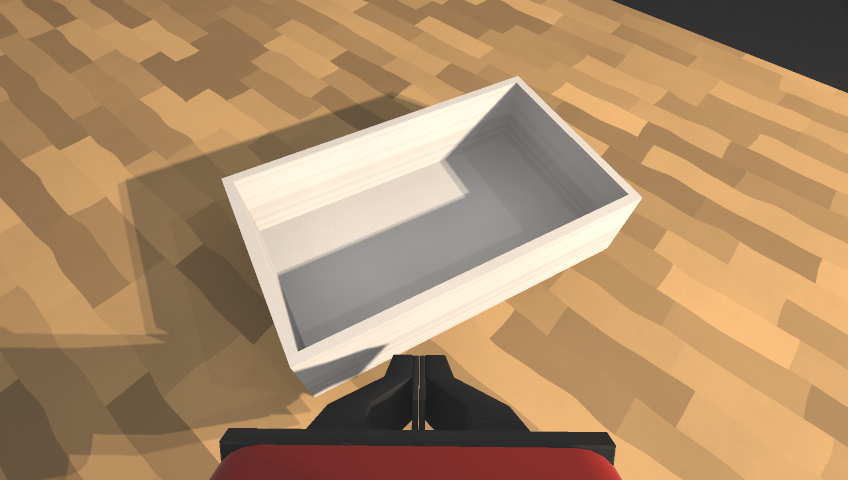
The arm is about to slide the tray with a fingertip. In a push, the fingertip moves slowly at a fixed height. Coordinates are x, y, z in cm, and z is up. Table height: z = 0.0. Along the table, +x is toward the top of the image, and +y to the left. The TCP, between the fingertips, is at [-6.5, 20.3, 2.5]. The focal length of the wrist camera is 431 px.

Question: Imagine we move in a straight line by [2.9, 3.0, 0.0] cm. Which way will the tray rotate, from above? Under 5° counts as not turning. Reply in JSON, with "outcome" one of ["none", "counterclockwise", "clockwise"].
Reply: {"outcome": "clockwise"}

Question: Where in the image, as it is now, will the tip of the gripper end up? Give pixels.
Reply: [344, 302]
